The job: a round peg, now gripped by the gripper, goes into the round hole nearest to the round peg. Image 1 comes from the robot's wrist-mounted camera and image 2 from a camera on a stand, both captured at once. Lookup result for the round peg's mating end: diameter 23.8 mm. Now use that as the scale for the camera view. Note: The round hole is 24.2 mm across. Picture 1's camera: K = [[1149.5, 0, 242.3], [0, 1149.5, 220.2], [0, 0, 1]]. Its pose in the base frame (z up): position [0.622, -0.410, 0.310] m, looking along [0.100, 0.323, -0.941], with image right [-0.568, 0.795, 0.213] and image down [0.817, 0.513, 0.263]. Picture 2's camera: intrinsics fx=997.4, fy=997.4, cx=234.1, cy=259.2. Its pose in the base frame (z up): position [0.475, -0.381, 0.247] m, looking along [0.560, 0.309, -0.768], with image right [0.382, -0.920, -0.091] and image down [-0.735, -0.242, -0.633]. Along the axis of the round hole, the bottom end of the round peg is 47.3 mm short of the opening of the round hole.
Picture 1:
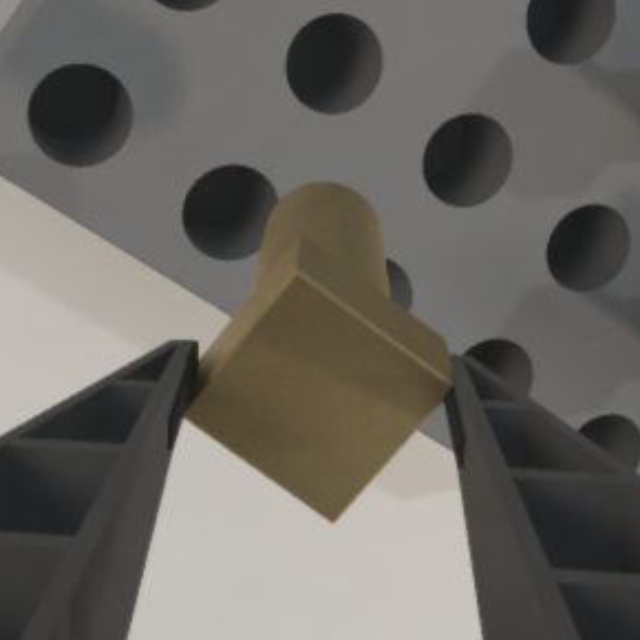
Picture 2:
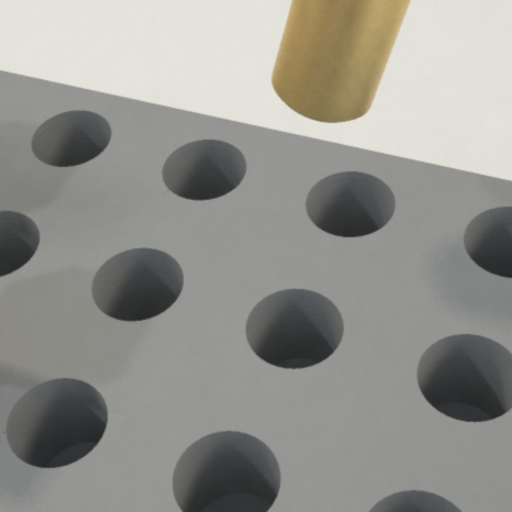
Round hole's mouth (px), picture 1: (231, 213)
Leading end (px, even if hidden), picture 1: (323, 236)
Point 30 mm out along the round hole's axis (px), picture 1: (259, 248)
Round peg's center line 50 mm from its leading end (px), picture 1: (319, 323)
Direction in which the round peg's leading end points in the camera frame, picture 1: [0.08, -0.27, 0.96]
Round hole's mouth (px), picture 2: (350, 203)
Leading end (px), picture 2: (319, 94)
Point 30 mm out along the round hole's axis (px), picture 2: (350, 121)
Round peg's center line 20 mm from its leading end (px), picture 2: (343, 21)
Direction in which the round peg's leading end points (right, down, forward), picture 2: [-0.20, 0.67, 0.71]
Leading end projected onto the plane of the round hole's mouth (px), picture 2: (324, 230)
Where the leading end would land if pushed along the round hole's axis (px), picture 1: (269, 182)
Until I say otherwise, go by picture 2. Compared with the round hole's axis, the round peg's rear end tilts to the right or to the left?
Right
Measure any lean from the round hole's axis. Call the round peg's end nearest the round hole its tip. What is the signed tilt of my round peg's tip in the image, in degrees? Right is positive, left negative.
-16°
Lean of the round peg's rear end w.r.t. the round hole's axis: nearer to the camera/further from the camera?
Further
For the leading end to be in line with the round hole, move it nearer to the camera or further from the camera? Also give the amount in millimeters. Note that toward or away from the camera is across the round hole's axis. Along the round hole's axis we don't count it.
Further, 9.5 mm
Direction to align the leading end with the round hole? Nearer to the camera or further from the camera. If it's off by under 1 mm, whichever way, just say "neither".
Further
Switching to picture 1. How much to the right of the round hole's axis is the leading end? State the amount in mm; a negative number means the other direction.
9.4
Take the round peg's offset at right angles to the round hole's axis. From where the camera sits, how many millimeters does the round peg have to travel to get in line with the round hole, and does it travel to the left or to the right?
9.4 mm, to the left
